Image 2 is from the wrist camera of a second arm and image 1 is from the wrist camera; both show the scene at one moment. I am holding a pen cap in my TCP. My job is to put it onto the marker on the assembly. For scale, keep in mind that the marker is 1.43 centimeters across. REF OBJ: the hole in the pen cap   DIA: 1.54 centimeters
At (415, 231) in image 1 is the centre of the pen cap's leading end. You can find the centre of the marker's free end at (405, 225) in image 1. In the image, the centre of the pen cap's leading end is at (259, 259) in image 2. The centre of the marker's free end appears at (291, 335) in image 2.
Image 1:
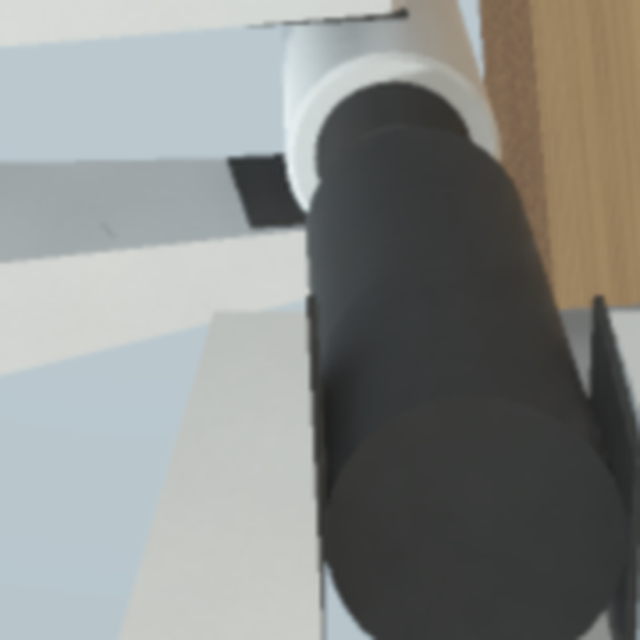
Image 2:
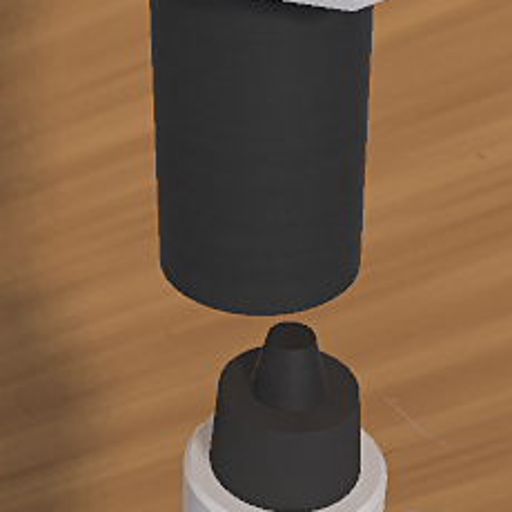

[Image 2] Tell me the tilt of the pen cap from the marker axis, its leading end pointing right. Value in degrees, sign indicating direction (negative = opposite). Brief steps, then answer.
Leading end at (259, 259)
20 mm back along its center line: (260, 49)
If it were straight, that would be at (267, 49)
The difference has a component of 7.5 px left
At about 12.66 px/mm, that's 7.5 / 12.66 = 0.6 mm
Its tail end leans asin(0.6 / 20) = 2° that way, so its leading end points right
=> 2
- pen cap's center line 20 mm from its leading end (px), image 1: (438, 347)
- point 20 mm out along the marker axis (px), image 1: (425, 342)
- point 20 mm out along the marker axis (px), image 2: (302, 139)
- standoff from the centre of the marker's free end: 8.0 mm
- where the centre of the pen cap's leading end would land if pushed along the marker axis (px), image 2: (256, 334)
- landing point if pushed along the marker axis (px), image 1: (408, 189)
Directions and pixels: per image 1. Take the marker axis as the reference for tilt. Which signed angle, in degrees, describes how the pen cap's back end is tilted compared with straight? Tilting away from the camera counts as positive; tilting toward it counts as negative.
-2°
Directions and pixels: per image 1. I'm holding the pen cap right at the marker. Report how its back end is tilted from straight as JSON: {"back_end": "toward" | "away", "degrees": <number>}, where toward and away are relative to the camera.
{"back_end": "toward", "degrees": 2}
